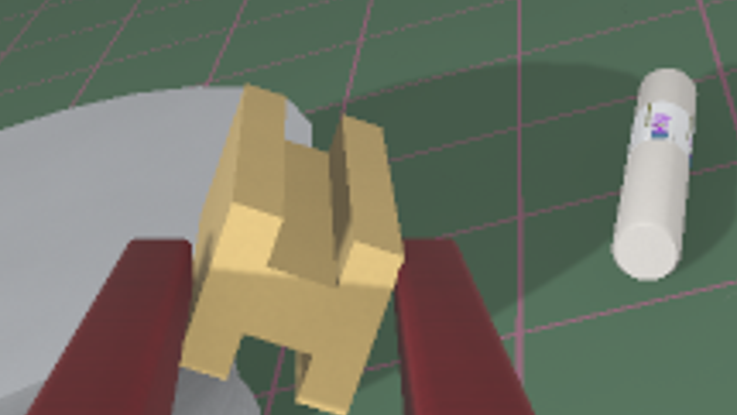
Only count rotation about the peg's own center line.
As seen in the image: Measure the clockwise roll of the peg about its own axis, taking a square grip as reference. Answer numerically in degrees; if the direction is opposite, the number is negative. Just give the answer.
19
